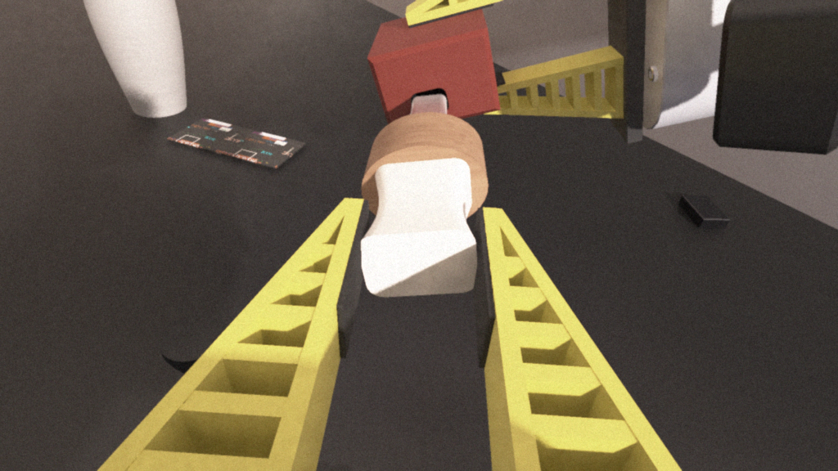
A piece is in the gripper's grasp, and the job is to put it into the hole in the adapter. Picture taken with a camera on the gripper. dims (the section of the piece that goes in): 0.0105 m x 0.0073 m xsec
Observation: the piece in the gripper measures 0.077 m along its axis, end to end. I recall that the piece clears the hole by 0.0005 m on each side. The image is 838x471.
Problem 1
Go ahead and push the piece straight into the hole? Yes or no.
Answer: No. Roll the piece 7° counterclockwise, as seen from its rear end. Then guide it straight in.

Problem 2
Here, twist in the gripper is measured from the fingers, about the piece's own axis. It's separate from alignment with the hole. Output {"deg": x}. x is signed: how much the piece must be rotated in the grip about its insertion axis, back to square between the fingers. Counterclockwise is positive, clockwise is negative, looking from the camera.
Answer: {"deg": -10}

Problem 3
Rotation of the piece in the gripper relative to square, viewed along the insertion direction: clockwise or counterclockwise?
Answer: Counterclockwise

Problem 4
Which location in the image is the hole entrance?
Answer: x=429, y=103

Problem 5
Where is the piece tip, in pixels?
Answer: x=429, y=106

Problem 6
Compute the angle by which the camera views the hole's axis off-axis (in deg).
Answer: 22°

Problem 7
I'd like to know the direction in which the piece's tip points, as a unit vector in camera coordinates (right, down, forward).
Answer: [0.04, -0.59, 0.80]

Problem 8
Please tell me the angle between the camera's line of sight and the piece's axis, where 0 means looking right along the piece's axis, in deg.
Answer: 21°

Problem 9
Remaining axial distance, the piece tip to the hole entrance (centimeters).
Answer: 0.25 cm

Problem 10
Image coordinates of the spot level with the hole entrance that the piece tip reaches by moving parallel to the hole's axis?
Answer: x=430, y=103

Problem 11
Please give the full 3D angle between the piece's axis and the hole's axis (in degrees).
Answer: 1°
